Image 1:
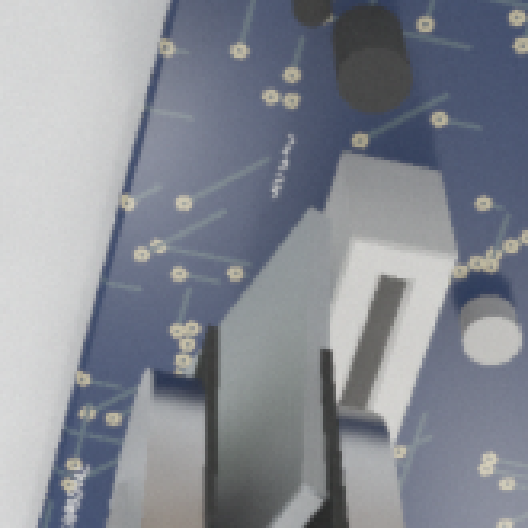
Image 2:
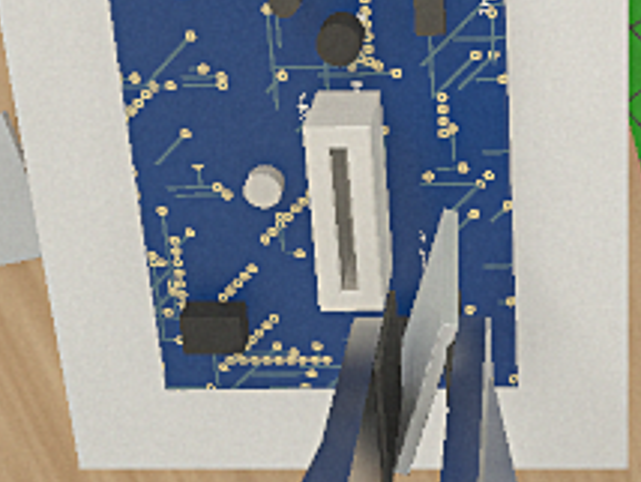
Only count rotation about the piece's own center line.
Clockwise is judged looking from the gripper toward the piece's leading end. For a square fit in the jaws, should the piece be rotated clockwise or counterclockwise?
Counterclockwise
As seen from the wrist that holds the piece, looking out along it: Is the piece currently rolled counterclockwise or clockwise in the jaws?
Clockwise
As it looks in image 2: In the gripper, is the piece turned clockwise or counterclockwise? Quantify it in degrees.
Clockwise, 19°
